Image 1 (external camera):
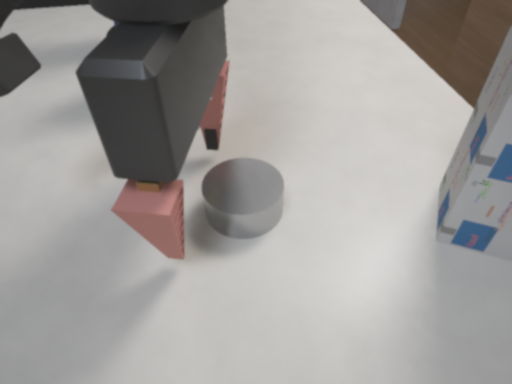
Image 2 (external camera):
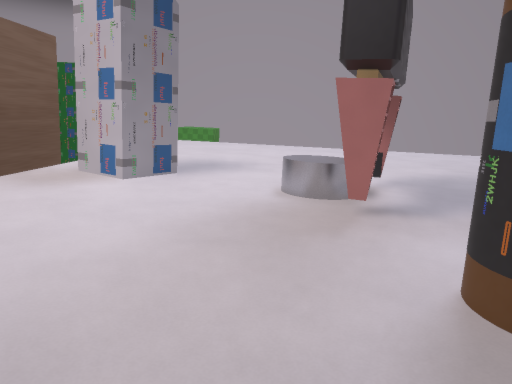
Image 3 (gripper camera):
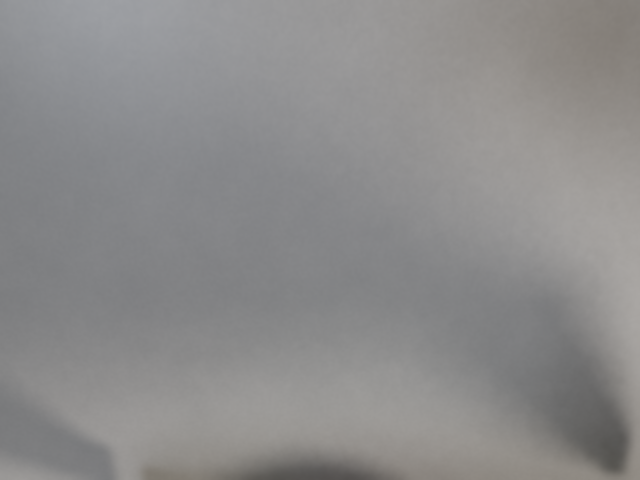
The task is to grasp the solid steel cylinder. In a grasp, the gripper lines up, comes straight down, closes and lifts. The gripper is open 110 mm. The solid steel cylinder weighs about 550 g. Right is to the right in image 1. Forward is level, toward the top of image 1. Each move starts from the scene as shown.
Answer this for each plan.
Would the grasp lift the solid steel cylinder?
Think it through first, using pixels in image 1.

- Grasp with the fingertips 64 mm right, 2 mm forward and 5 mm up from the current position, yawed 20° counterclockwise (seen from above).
Open fingertips: (265, 144) and (303, 245)
Their height above the table: 14 mm
Way in: clear.
The fingers overlap it by 12 mm from their tips.
They only catch its edge, so the first finger pushes it aside.
Answer: No

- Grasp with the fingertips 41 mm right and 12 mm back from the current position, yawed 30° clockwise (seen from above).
Open fingertips: (199, 256) and (292, 167)
Their height above the table: 8 mm
Way in: clear.
The fingers overlap it by 17 mm from their tips.
Width at the pads: 58 mm
Once gripped, the pads press on it about 5° from head-on.
Weight: about 550 g
Center of mass: (243, 196), 8 mm horizontally from the middle of where it's gripped
The pads can hold that.
Answer: Yes

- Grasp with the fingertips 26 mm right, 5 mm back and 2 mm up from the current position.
Open fingertips: (215, 258) and (242, 151)
Their height above the table: 10 mm
Way in: clear.
The fingers overlap it by 15 mm from their tips.
Width at the pads: 58 mm
Once gripped, the pads press on it about 5° from head-on.
Weight: about 550 g
Center of mass: (243, 196), 10 mm horizontally from the middle of where it's gripped
The pads can hold that.
Answer: Yes

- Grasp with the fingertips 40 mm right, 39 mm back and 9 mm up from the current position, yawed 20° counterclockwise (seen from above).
Open fingertips: (235, 173) and (268, 299)
Their height above the table: 17 mm
Way in: a finger hits the solid steel cylinder at (228, 165).
Answer: No

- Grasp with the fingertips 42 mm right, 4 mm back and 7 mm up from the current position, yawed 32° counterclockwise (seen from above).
Open fingertips: (225, 150) and (286, 246)
Their height above the table: 15 mm
Way in: clear.
The fingers overlap it by 10 mm from their tips.
Width at the pads: 58 mm
Once gripped, the pads press on it about 5° from head-on.
Weight: about 550 g
Center of mass: (243, 196), 6 mm horizontally from the middle of where it's gripped
The pads can hold that.
Answer: Yes
